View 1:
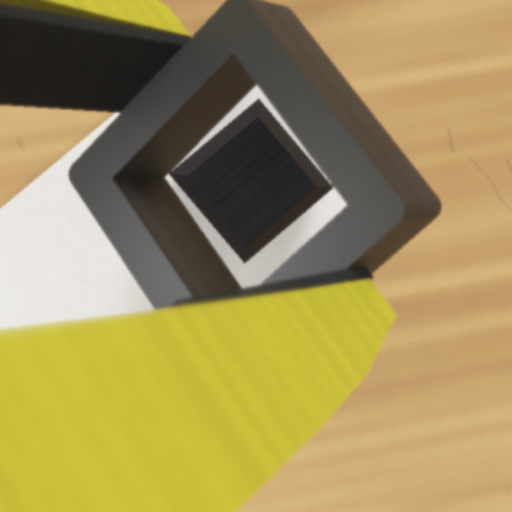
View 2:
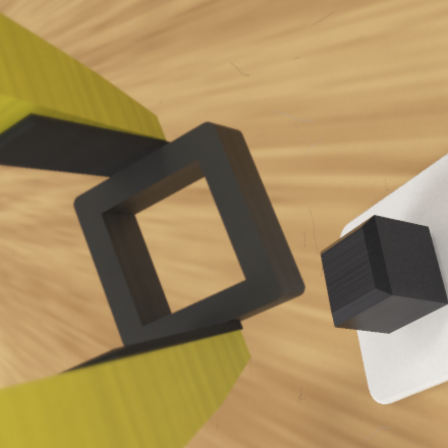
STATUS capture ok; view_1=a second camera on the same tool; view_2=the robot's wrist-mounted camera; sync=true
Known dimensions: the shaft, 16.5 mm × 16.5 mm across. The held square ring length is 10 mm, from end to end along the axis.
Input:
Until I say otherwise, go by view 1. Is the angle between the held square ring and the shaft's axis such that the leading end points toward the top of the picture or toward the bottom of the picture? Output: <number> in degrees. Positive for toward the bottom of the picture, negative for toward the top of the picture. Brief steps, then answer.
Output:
Leading end at [270, 188]
10 mm back along its center line: [223, 190]
If it were straight, that would be at [278, 191]
The difference has a component of 0.1 px toward the top of the picture
At about 9.75 px/mm, that's 0.1 / 9.75 = 0.0 mm
Its back end leans asin(0.0 / 10) = 0° that way
=> 0
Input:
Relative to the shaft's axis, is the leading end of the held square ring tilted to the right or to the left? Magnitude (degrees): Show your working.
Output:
Leading end at [270, 188]
10 mm back along its center line: [223, 190]
If it were straight, that would be at [278, 191]
The difference has a component of 53.6 px to the left
At about 9.74 px/mm, that's 53.6 / 9.74 = 5.5 mm
Its back end leans asin(5.5 / 10) = 33° that way, so its leading end points to the right
=> right, 33°
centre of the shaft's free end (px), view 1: [252, 181]
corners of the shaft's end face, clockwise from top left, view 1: [187, 175], [258, 116], [316, 186], [247, 245]
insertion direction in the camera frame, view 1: [-0.09, -0.01, 1.00]
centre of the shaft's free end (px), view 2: [346, 270]
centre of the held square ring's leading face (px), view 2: [200, 244]
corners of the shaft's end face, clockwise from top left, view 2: [320, 254], [361, 226], [375, 288], [331, 313]
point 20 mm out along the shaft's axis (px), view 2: [259, 256]
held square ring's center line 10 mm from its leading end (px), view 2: [170, 244]
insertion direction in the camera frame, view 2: [0.86, 0.15, 0.48]
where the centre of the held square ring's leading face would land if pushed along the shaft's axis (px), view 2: [346, 268]
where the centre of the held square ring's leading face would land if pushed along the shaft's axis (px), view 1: [253, 183]
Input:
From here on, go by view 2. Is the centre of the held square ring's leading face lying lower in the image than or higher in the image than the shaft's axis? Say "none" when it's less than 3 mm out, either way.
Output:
none
